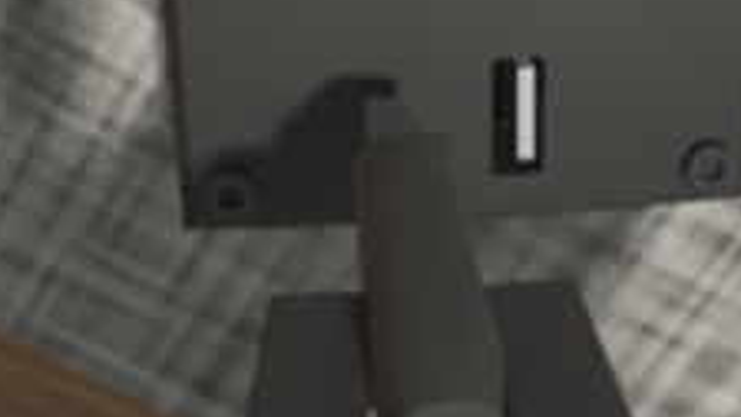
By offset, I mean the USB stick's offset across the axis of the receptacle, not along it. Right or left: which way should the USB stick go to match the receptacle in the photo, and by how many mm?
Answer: Right, 12.5 mm

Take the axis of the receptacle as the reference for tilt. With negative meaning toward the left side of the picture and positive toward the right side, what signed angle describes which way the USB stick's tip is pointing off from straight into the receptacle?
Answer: -2°
